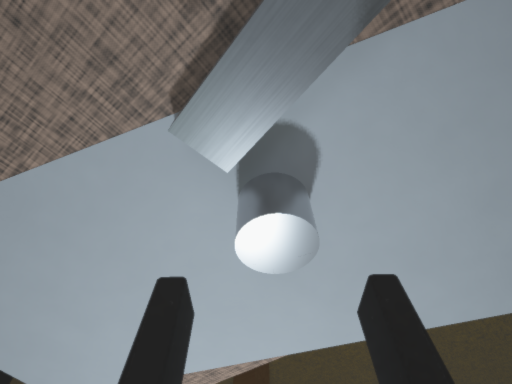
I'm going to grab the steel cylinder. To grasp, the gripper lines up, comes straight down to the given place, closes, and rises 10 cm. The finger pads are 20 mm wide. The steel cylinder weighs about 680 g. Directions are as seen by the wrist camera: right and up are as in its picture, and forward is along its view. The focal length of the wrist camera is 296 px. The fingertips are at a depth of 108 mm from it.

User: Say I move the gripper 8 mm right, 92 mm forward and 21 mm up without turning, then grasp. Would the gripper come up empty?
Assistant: No
